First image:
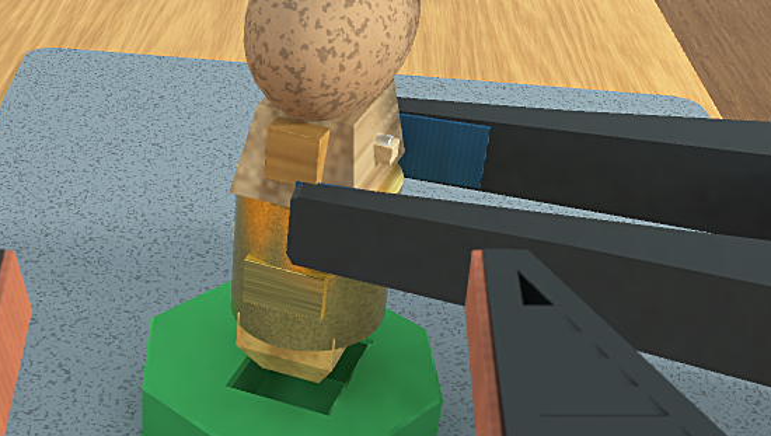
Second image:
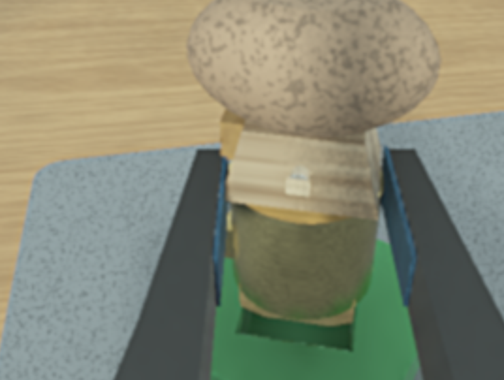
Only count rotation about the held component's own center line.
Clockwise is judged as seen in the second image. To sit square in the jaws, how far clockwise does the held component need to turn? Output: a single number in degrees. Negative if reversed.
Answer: -10

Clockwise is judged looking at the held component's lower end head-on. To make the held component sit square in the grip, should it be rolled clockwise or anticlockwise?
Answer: clockwise

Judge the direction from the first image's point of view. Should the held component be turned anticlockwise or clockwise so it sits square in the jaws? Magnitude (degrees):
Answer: anticlockwise, 10°

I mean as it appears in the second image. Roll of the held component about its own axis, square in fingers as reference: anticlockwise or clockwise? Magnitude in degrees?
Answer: clockwise, 10°
